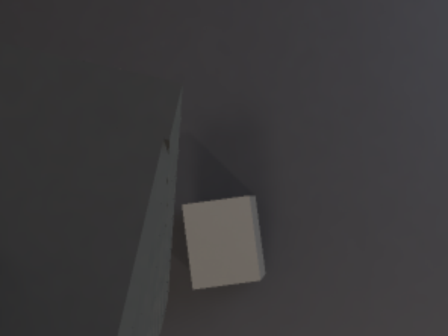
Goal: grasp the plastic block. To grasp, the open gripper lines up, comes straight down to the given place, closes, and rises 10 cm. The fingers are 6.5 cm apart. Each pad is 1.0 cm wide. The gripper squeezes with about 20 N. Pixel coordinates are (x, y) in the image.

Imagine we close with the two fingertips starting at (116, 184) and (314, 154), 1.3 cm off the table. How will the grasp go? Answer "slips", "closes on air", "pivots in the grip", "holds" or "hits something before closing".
closes on air
